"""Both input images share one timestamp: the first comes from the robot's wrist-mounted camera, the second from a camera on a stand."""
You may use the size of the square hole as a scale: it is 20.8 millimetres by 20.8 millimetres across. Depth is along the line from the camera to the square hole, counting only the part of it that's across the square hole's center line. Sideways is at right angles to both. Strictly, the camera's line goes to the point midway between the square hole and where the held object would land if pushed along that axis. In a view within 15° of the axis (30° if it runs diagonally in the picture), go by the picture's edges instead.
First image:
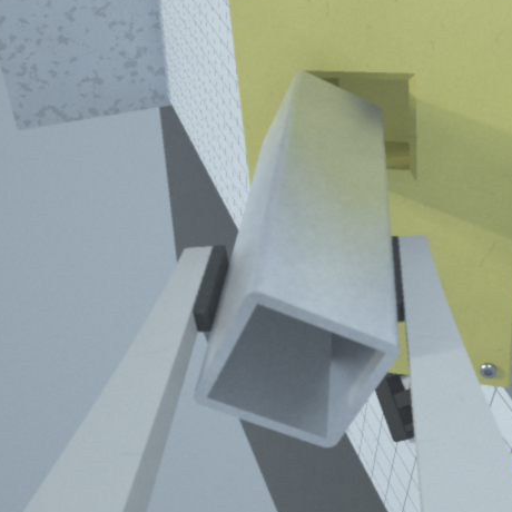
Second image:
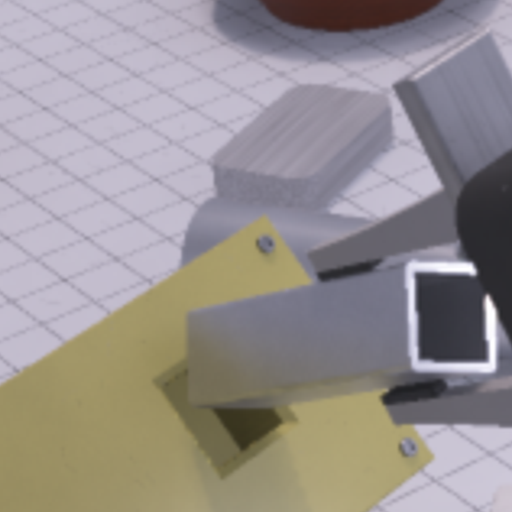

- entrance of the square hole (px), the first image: (360, 127)
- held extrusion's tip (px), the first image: (321, 128)
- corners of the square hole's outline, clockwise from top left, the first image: (312, 79), (406, 82), (407, 173), (318, 168)
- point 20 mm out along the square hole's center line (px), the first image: (336, 160)
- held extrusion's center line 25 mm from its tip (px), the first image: (315, 184)
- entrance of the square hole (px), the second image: (227, 402)
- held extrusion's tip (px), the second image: (228, 359)
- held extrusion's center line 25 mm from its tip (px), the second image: (298, 346)
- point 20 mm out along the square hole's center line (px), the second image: (276, 367)
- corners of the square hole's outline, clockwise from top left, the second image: (163, 383), (231, 337), (288, 419), (222, 467)
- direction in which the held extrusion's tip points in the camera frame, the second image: [-0.63, 0.16, 0.76]
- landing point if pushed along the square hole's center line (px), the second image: (213, 370)
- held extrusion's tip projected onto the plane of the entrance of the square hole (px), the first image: (330, 119)
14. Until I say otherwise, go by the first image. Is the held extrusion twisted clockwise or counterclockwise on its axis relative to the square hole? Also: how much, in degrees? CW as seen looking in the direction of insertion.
clockwise, 30 degrees
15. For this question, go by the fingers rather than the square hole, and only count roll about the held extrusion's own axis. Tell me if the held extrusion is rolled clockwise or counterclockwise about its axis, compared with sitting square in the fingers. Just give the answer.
clockwise
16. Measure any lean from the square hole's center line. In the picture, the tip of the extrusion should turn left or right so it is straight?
right
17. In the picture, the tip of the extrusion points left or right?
left
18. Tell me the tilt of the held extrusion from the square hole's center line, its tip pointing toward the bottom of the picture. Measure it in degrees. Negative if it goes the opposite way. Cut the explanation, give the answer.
-4
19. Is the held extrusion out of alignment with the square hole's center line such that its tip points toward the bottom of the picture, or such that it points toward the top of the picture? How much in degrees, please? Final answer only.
up, 4 degrees
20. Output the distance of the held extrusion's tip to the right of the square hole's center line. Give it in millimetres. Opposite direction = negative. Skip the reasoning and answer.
-7.0
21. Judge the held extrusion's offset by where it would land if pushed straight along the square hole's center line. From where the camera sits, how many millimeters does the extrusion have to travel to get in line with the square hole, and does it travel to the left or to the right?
7.0 mm, to the right
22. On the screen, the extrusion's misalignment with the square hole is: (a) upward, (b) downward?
(a) upward
